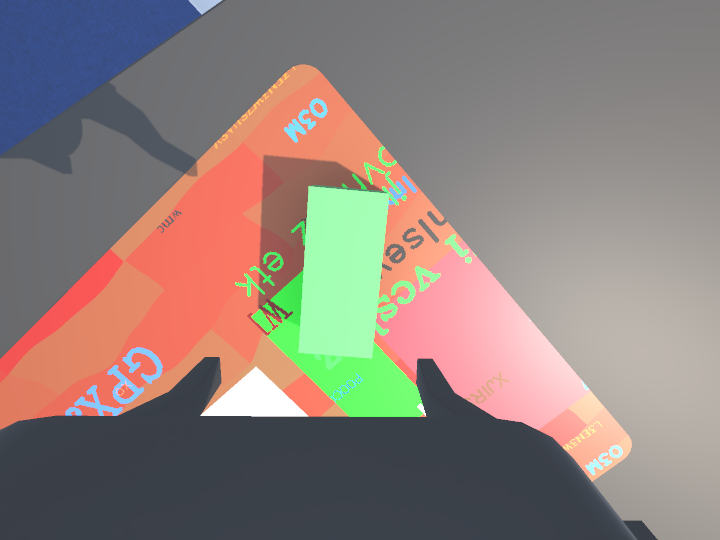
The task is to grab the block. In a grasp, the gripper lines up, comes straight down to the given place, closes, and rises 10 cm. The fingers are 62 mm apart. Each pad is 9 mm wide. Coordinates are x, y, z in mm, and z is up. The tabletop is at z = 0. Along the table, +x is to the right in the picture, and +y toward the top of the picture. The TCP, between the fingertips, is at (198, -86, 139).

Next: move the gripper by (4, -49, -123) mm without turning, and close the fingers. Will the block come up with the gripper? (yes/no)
no

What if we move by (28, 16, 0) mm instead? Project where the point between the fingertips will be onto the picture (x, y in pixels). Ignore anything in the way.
(409, 321)

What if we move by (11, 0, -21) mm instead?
(353, 343)
